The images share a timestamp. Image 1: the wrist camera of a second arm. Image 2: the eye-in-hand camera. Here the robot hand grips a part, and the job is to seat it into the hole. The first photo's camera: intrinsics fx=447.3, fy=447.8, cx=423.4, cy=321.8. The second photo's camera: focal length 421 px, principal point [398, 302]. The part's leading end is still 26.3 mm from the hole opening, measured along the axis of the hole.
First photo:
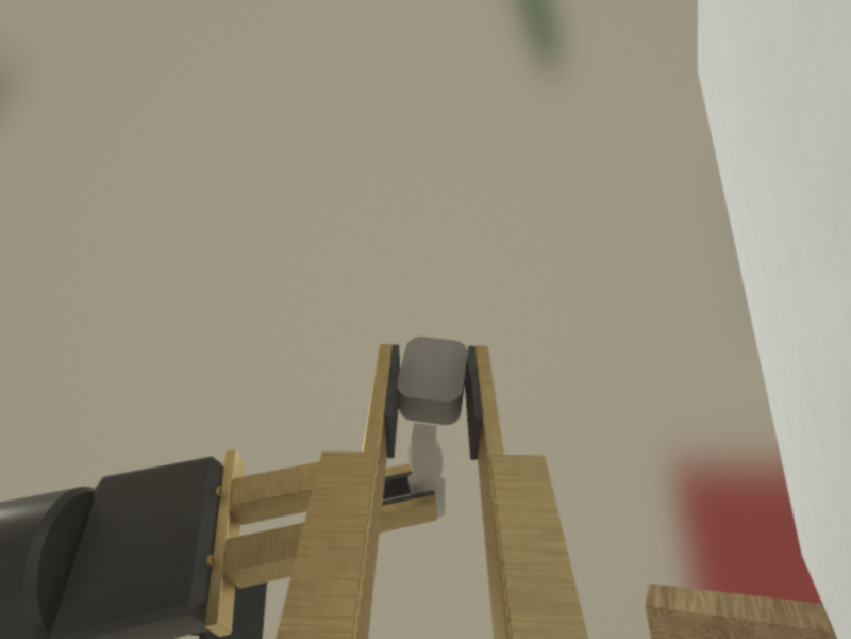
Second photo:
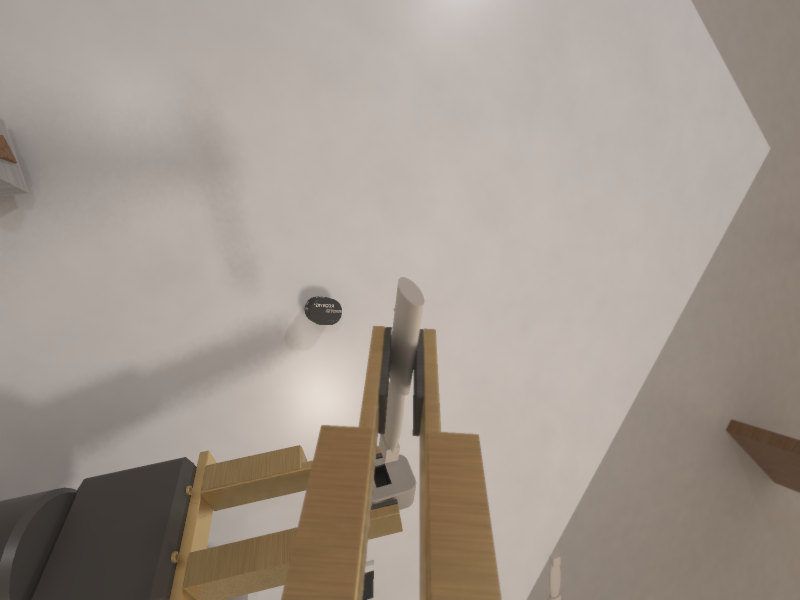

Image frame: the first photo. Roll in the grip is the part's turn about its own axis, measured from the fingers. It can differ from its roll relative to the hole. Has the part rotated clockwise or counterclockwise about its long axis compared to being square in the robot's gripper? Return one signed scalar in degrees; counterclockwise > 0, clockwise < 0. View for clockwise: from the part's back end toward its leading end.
21

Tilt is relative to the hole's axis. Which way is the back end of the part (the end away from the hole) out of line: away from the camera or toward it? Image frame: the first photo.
Away from the camera

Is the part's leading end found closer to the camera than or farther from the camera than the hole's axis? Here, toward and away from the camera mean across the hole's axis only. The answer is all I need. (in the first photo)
farther

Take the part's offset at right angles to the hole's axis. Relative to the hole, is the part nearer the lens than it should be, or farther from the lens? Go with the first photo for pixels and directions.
Farther
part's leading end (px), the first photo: [424, 430]
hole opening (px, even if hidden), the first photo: [435, 399]
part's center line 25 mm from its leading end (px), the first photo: [425, 456]
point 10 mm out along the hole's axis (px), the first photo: [435, 413]
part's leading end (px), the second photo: [388, 453]
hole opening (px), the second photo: [380, 475]
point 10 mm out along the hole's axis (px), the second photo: [381, 464]
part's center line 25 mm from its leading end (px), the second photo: [392, 419]
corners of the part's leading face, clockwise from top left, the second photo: [379, 446], [391, 443], [397, 460], [385, 463]
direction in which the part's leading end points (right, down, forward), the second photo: [-0.10, 0.82, 0.56]
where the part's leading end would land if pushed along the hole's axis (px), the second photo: [385, 483]
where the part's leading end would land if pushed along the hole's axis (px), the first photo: [422, 395]

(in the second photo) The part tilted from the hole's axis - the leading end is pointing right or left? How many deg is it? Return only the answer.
2° left

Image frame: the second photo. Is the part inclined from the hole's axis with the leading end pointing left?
yes
